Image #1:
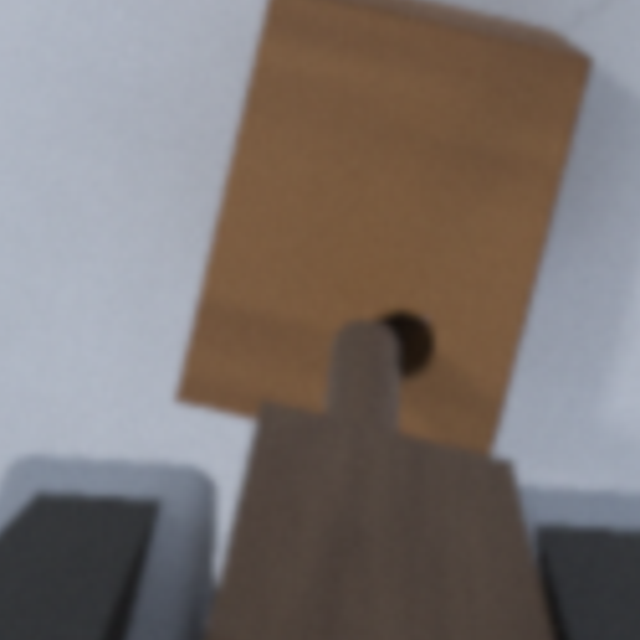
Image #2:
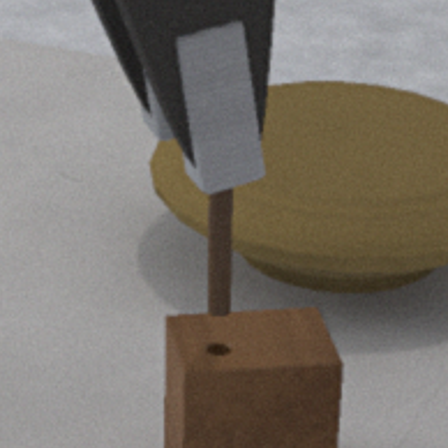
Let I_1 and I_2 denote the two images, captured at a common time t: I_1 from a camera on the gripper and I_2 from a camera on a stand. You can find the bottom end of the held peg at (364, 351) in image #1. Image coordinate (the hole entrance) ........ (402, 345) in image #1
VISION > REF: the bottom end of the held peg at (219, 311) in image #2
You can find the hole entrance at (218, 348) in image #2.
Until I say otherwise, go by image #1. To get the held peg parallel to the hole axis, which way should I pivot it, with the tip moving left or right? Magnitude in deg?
0°
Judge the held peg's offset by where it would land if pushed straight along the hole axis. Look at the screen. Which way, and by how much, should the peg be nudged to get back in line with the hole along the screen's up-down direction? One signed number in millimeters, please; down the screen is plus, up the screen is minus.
+1.0 mm
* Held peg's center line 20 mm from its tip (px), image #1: (361, 435)
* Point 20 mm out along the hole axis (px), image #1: (405, 417)
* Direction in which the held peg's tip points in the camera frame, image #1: [0.04, -0.13, 0.99]
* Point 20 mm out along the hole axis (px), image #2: (221, 255)
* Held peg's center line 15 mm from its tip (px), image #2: (220, 240)
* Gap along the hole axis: 6.6 mm
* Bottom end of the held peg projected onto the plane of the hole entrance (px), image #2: (218, 341)
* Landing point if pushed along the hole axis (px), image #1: (365, 330)
